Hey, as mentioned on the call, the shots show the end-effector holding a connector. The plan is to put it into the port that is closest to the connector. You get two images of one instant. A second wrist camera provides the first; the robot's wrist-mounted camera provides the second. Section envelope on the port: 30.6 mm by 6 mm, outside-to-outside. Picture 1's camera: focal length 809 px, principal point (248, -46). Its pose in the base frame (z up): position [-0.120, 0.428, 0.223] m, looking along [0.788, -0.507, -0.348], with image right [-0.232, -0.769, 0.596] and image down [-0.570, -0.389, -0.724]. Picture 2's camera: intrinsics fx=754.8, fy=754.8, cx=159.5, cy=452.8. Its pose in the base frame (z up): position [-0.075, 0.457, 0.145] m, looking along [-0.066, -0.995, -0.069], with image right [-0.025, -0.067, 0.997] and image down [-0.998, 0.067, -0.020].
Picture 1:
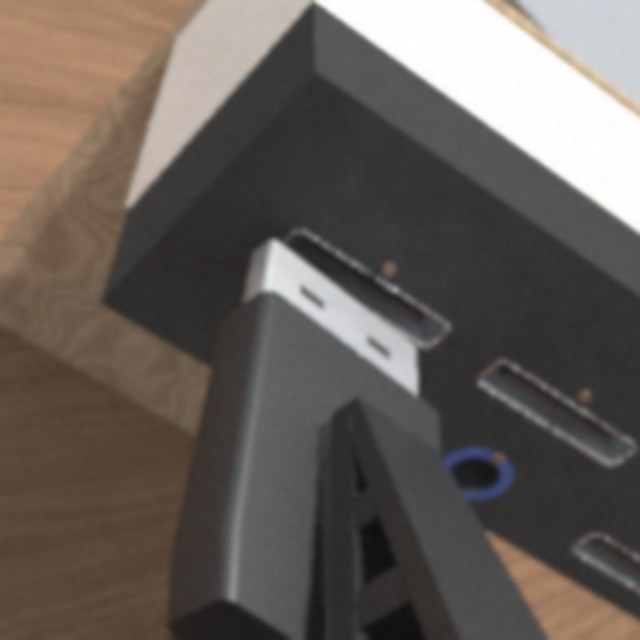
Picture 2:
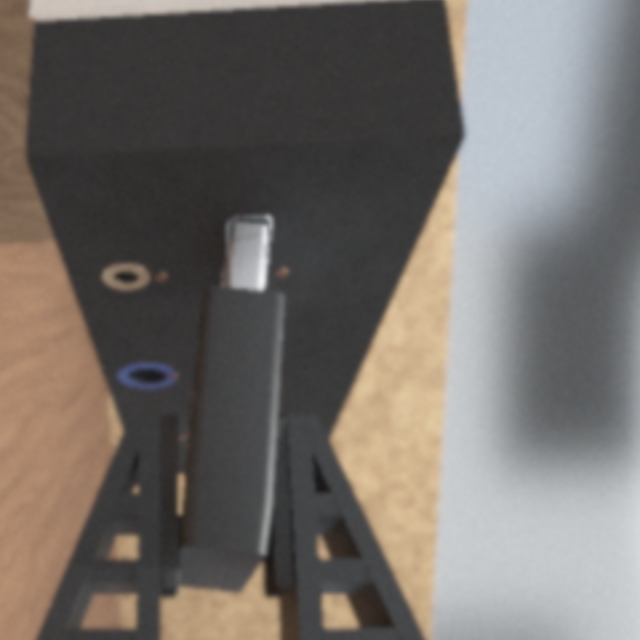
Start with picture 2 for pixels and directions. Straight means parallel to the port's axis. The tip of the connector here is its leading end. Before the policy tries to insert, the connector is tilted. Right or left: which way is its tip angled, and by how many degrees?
Right, 6 degrees
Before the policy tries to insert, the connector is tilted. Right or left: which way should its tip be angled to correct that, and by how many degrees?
Left, 6 degrees
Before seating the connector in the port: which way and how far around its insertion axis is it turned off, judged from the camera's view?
clockwise 4°
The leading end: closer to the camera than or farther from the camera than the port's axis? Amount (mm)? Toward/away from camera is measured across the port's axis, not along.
closer, 5 mm
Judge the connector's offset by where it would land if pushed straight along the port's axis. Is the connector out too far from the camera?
No
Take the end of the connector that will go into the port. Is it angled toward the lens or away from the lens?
Away from the lens
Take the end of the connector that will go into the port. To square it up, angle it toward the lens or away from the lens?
Toward the lens
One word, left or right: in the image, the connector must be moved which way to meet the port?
right
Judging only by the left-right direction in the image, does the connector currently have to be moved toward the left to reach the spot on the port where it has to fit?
No
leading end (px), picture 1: (335, 301)
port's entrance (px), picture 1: (364, 290)
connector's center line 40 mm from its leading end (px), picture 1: (313, 607)
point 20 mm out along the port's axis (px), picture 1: (373, 405)
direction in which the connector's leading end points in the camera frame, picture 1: [0.15, -0.44, 0.89]
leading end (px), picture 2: (238, 280)
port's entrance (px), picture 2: (246, 272)
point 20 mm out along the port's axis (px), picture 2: (250, 384)
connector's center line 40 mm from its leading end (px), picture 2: (219, 525)
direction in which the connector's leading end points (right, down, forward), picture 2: [0.10, -0.94, 0.33]
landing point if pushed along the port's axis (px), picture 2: (237, 257)
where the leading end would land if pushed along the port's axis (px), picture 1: (334, 280)
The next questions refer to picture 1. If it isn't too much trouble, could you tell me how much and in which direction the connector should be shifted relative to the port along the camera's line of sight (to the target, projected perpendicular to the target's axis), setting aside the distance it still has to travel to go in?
2 mm away from the camera
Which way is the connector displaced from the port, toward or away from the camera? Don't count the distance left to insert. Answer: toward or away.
toward
